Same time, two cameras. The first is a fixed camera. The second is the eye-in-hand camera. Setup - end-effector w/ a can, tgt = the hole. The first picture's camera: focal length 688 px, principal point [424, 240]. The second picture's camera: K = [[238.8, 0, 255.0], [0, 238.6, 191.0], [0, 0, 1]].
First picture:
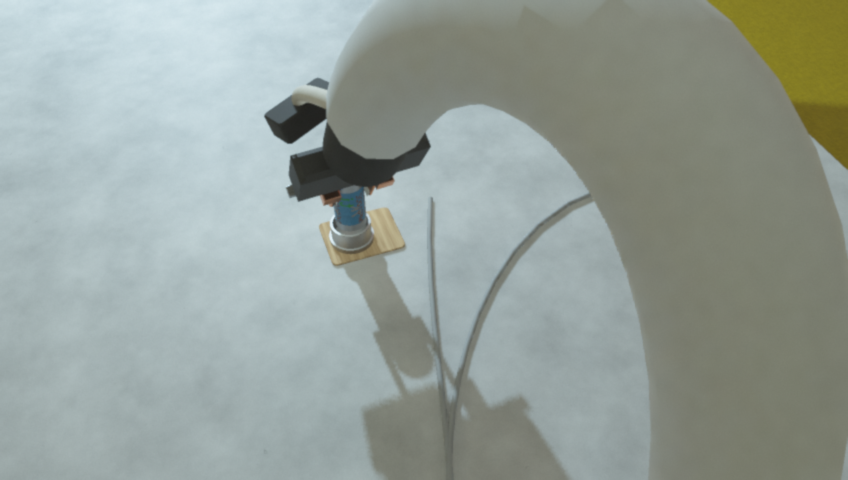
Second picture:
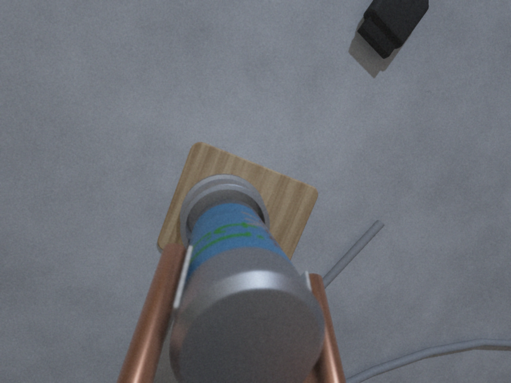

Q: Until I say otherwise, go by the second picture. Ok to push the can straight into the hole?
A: Yes. It's lined up and straight, so slide it straight in.
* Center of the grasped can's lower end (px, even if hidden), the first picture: [351, 221]
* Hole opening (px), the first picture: [350, 221]
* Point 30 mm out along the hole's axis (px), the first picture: [347, 199]
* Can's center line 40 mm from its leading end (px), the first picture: [348, 191]
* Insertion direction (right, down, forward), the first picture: [0.00, 0.68, 0.73]
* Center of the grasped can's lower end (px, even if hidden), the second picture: [227, 231]
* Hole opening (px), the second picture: [226, 228]
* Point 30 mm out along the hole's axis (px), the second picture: [233, 258]
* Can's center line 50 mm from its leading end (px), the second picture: [243, 302]
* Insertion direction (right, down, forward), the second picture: [-0.19, -0.19, 0.96]
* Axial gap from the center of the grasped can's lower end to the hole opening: 1.2 mm
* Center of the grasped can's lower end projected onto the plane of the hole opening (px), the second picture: [227, 230]
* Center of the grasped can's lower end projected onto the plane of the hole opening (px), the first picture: [351, 222]
